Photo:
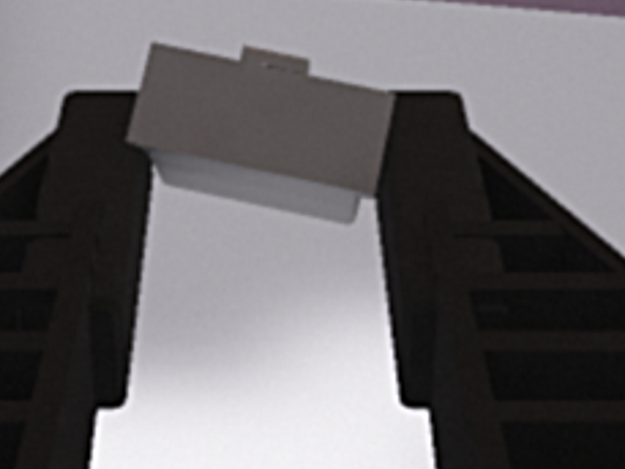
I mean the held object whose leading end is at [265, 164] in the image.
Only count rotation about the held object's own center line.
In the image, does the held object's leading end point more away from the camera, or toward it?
Away
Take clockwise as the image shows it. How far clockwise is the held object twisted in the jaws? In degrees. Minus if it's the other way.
12.6
